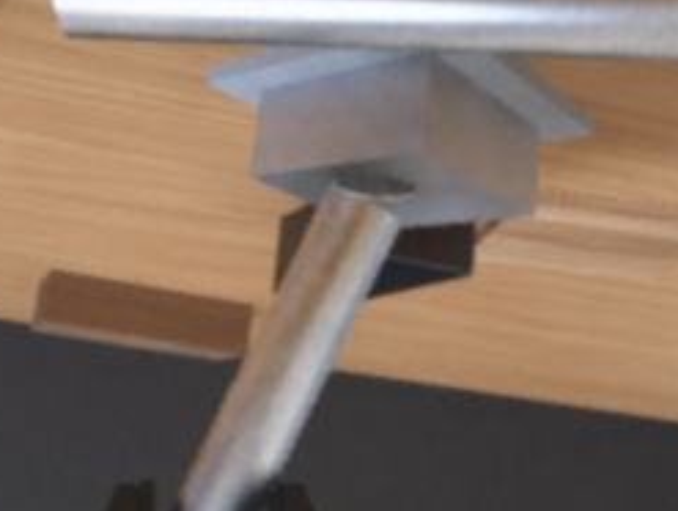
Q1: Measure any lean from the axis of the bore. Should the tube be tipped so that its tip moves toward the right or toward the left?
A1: Its tip should move toward the left.
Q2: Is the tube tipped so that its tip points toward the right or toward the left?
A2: Its tip points toward the right.
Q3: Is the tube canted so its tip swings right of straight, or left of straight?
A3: Right
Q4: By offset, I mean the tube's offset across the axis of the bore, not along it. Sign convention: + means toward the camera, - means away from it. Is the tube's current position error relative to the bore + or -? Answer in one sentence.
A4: The error is +.
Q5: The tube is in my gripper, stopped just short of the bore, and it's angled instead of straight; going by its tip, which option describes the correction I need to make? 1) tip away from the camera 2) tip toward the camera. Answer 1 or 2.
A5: 1
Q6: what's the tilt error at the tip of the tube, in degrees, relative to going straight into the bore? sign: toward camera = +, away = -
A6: +7°
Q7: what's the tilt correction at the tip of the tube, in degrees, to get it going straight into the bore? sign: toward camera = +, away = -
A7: -7°
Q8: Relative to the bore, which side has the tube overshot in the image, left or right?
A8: Left
